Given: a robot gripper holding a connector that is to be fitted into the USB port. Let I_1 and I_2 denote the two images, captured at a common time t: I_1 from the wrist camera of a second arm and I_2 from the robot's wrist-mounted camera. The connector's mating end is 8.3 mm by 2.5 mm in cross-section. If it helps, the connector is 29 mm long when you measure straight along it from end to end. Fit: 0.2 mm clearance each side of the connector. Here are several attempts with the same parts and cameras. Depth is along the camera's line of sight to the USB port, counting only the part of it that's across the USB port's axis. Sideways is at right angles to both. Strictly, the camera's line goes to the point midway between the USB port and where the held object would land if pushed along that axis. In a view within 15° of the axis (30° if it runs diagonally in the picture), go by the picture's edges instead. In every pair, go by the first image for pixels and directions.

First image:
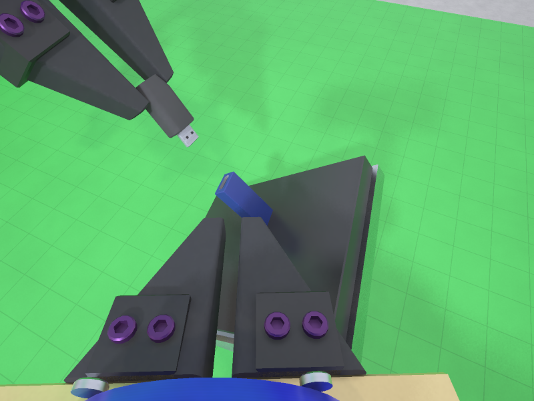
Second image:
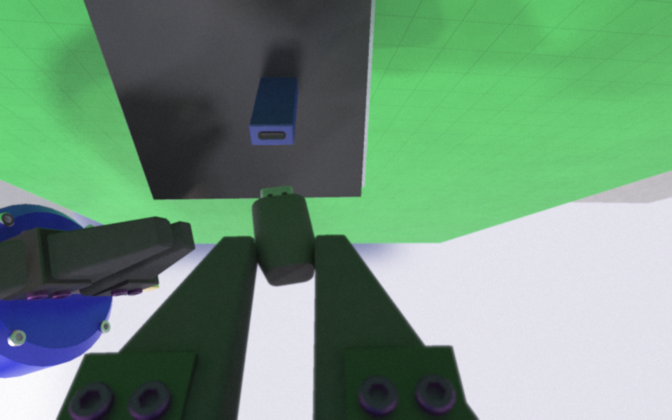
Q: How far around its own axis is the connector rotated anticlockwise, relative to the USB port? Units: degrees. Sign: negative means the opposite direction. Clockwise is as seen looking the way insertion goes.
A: 0
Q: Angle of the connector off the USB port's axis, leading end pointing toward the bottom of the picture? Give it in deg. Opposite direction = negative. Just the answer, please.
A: 8
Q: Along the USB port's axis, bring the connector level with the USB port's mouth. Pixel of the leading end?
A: [229, 176]

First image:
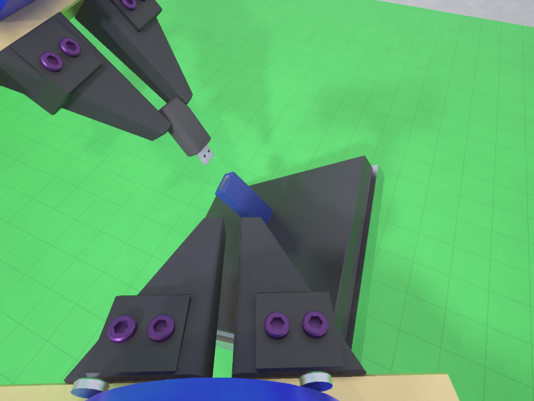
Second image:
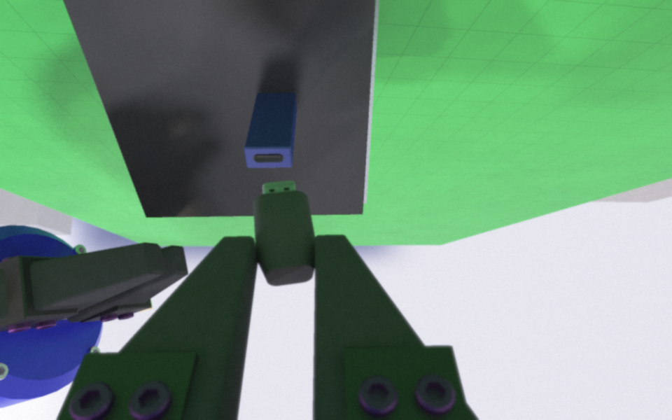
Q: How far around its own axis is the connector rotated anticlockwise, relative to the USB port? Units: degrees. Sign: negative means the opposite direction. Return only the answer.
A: 0
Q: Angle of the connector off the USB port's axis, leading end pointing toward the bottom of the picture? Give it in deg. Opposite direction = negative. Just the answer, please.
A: 9
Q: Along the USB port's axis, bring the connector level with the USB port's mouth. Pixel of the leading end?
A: [226, 176]
